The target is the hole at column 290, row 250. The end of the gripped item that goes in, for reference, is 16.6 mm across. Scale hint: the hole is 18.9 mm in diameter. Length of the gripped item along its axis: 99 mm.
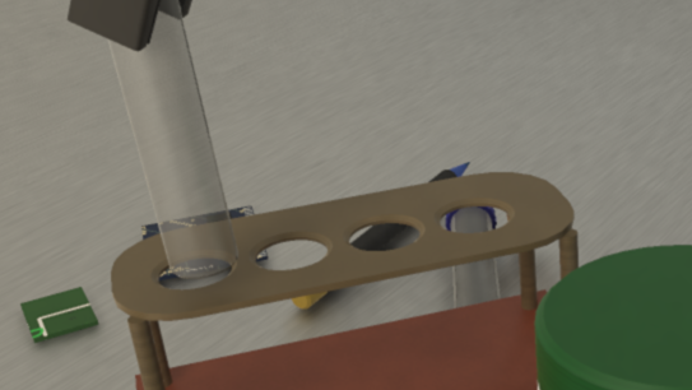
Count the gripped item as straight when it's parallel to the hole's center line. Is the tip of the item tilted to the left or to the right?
The tip is tilted to the right.

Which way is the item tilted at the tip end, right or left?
Right

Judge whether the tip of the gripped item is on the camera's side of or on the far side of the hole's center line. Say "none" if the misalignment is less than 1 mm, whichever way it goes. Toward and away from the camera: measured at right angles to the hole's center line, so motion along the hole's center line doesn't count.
camera's side

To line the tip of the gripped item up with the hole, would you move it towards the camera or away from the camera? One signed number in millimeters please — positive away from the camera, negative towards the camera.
13.6

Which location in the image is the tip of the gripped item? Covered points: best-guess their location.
[205, 264]

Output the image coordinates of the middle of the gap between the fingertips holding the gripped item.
[130, 16]

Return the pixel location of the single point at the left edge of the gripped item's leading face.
[174, 270]

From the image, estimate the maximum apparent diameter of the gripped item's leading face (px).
63

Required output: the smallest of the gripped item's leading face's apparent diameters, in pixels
27

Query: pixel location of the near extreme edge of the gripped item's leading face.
[206, 277]

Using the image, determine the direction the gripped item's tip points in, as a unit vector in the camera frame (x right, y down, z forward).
[0.11, 0.86, 0.49]

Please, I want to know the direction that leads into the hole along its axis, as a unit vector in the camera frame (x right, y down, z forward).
[0.07, 0.87, 0.48]

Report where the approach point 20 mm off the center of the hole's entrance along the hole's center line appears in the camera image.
[279, 179]

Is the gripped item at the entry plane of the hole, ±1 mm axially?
no

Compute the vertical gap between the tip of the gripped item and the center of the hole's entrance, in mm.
7.0

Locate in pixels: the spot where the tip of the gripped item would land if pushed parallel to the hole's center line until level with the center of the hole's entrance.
[210, 289]

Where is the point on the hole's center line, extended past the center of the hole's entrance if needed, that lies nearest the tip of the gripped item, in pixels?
[286, 226]
